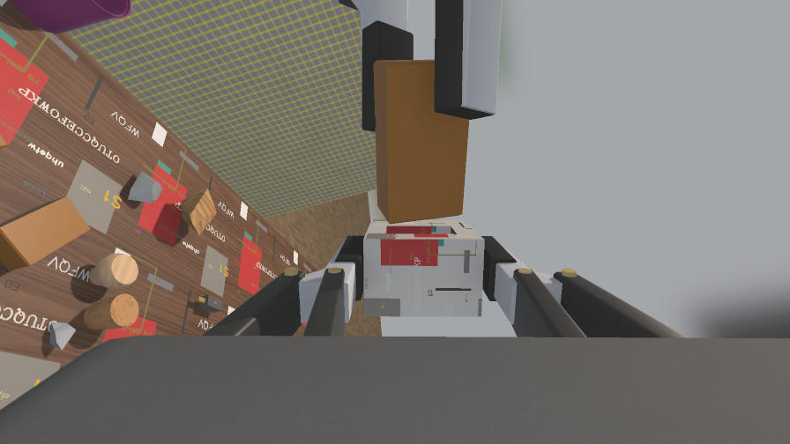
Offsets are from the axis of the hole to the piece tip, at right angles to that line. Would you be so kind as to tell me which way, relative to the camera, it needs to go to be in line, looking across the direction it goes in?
Away from the camera

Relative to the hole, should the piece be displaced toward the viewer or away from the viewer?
Away from the viewer

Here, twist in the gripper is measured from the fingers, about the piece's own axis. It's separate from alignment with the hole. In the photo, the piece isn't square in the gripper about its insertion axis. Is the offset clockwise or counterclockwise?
Clockwise

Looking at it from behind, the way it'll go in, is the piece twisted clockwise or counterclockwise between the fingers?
clockwise

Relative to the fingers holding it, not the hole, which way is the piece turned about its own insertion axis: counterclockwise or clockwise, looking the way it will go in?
Clockwise

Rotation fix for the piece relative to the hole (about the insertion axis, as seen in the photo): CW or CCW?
CW

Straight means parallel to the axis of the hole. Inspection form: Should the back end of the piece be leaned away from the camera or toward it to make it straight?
The back end should be leaned 15° away from the camera.

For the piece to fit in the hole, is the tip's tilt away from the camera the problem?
Yes
